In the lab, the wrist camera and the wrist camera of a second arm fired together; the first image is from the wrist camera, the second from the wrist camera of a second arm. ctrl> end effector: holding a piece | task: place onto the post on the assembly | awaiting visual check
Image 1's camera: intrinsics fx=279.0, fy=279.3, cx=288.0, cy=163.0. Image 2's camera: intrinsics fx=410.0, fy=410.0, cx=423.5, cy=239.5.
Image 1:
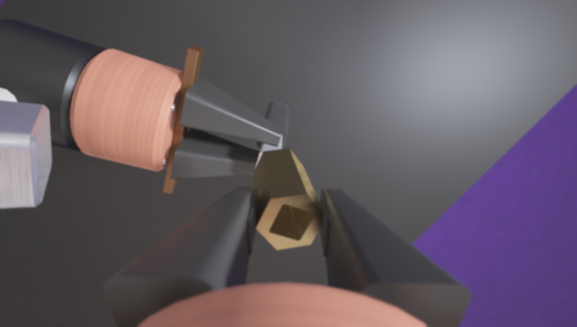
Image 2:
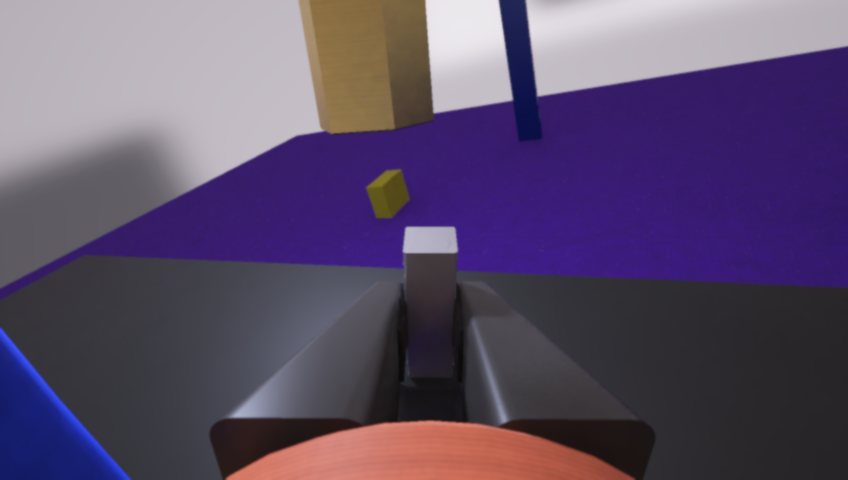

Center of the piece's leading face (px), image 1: (278, 169)
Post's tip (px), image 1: (267, 164)
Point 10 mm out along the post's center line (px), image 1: (266, 171)
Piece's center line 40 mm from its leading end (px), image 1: (289, 214)
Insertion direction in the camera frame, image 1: [0.01, -0.43, 0.90]
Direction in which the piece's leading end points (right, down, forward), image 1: [-0.14, -0.41, 0.90]
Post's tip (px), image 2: (430, 239)
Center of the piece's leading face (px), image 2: (376, 125)
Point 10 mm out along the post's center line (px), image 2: (430, 201)
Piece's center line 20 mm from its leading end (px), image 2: (363, 24)
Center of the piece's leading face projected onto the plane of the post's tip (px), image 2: (383, 230)
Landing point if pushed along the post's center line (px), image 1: (280, 149)

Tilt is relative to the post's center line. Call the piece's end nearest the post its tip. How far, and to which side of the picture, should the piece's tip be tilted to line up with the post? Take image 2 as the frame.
3.7° to the left

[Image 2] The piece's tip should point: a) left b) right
a

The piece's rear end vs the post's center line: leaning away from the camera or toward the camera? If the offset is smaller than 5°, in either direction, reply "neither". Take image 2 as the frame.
Away

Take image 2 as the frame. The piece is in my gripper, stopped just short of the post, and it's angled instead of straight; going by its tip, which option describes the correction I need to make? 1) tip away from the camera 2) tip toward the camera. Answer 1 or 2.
1

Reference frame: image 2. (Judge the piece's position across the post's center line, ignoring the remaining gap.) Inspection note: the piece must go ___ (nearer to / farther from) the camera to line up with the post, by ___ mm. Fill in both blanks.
Nearer to, 5.2 mm

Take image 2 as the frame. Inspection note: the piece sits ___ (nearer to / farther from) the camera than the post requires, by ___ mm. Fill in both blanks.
Farther from, 5.2 mm

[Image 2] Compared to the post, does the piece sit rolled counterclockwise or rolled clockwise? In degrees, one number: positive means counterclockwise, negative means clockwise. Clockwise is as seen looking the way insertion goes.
-6.4

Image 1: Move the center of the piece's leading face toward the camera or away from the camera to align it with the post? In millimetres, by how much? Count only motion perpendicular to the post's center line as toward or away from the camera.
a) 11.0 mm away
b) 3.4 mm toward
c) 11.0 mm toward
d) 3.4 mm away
a
